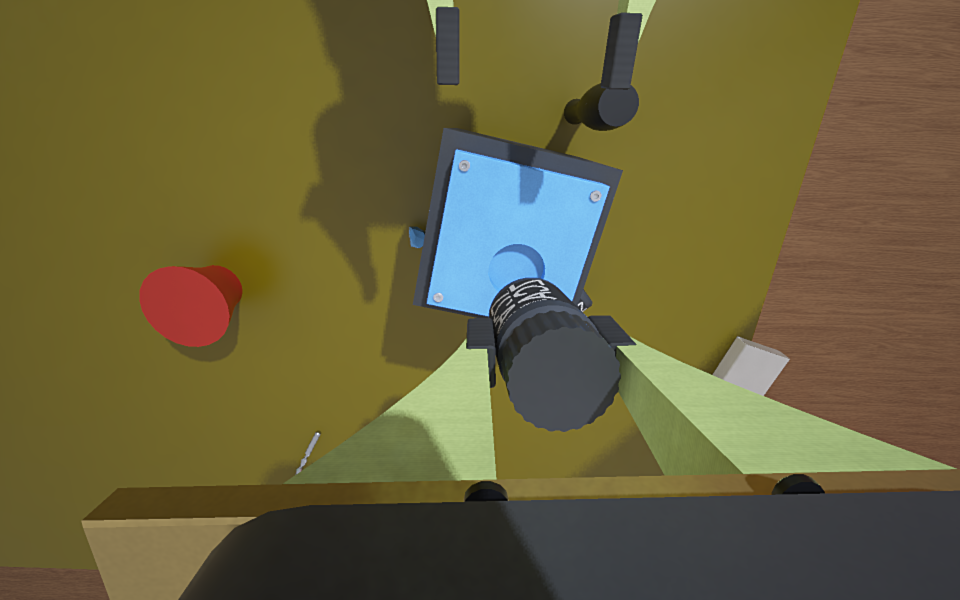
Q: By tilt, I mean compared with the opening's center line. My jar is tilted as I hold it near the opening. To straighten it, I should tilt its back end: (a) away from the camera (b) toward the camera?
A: a
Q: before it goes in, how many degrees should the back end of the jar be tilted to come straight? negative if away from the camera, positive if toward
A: -5°
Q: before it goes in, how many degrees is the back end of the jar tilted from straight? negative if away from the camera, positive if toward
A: +5°
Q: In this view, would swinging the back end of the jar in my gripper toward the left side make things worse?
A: No
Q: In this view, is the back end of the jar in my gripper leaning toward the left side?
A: No
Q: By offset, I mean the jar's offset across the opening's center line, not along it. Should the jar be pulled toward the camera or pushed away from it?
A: pushed
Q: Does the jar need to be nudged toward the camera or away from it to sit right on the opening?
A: Away from it
